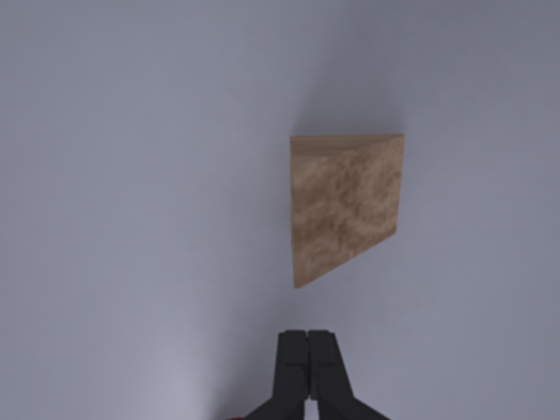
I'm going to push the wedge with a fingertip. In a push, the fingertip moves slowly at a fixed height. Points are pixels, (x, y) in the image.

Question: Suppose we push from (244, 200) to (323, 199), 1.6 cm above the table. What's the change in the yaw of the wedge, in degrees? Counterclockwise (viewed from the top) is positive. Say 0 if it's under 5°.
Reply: 0
